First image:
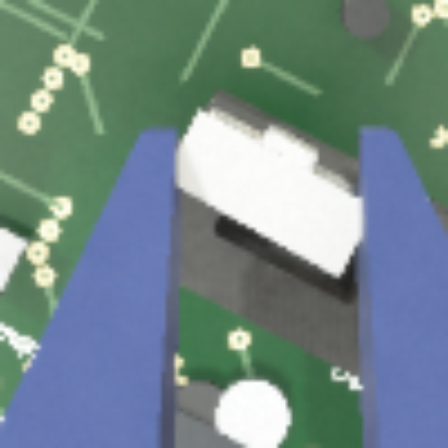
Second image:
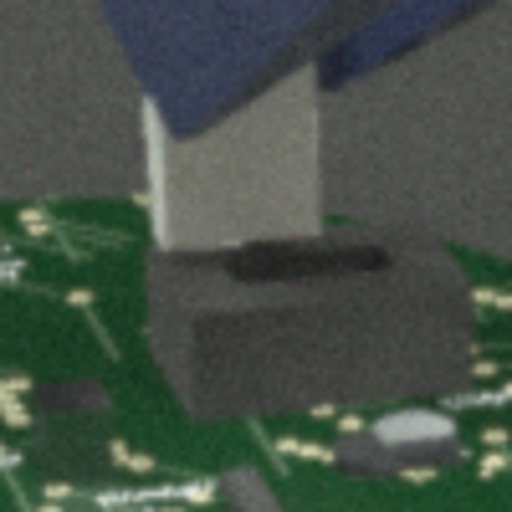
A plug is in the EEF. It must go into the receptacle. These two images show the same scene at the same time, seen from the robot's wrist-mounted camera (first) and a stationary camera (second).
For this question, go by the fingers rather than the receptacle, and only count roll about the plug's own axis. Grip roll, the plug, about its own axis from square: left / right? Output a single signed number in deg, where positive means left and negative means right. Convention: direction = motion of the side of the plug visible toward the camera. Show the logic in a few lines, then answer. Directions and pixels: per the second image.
Across its leading end, its midline runs from [158, 243] to [316, 226]
Square in the fingers, that would run from [176, 255] to [297, 214]
So it's rolled about 29° left
=> 29

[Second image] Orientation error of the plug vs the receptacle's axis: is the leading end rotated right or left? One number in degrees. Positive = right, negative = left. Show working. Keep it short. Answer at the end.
Leading end at [237, 235]
10 mm back along its center line: [231, 115]
If it were straight, that would be at [234, 116]
The difference has a component of 2.8 px left
At about 12.58 px/mm, that's 2.8 / 12.58 = 0.2 mm
Its back end leans asin(0.2 / 10) = 1° that way, so its leading end points right
=> 1

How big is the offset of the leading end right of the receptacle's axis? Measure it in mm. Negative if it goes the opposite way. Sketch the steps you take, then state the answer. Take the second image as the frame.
Leading end at [237, 235], receptacle at [308, 265]
Gap along the axis ≈ 1.5 mm
Pushed straight in, it lands at [238, 252]
Its miss has a component of 69.7 px left
Scale that way ≈ 12.43 px/mm
Offset = 69.7 / 12.43 = 5.6 mm
=> -5.6

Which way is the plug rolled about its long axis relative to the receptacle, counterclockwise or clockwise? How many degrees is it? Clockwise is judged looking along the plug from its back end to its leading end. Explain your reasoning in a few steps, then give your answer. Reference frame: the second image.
Across its leading end, its midline runs from [158, 243] to [316, 226]
Matched to the receptacle, that would run from [159, 244] to [315, 225]
So it's rolled about 2° clockwise
=> 2° clockwise

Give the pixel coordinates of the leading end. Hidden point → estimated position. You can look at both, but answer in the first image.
[268, 171]

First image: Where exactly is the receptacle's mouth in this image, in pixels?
[296, 240]

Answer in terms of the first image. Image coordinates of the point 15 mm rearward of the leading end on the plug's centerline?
[268, 186]

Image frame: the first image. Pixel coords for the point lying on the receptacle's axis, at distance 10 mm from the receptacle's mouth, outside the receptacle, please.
[298, 259]

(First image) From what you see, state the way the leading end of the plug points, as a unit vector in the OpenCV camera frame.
[0.00, 0.13, 0.99]

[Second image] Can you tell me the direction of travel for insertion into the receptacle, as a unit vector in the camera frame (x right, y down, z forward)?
[-0.02, 0.85, 0.52]

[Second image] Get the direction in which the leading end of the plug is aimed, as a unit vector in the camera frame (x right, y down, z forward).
[0.00, 0.87, 0.50]

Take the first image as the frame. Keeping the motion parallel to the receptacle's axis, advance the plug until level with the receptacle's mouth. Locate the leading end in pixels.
[268, 169]
